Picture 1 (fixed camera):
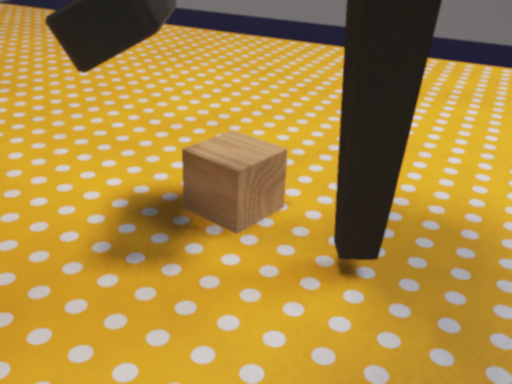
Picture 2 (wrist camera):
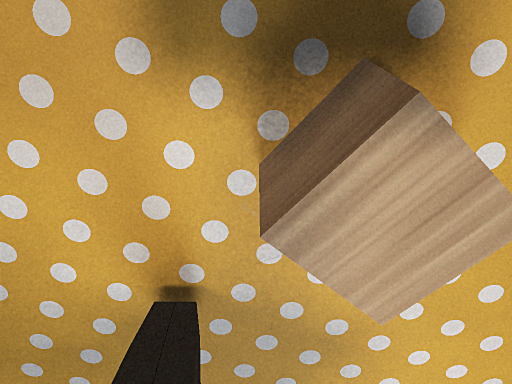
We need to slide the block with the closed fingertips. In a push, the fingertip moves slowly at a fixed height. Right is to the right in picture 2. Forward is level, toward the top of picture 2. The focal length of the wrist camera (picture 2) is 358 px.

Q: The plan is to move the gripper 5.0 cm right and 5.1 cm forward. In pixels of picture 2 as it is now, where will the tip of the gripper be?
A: (342, 185)

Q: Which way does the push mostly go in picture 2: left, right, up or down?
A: right

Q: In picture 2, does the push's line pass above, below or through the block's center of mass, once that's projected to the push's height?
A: Through it

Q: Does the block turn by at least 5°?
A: No.
